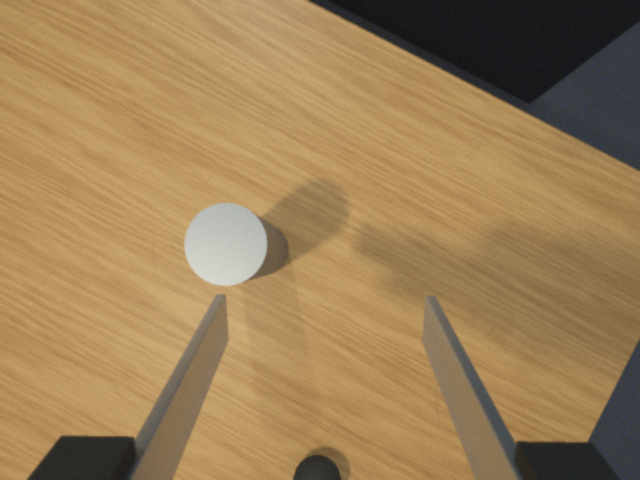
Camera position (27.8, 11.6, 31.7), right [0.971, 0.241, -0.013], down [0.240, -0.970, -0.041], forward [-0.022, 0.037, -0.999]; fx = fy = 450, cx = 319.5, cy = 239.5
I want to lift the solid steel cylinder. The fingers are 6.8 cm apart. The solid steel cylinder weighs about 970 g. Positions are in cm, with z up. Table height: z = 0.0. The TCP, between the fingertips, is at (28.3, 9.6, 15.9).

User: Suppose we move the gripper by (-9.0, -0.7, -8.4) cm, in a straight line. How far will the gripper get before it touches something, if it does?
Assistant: About 8.8 cm

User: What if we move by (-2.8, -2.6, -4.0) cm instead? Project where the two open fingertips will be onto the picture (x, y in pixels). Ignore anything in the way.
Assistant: (171, 348) and (326, 350)

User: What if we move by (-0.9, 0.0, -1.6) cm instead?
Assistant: (213, 306) and (391, 308)
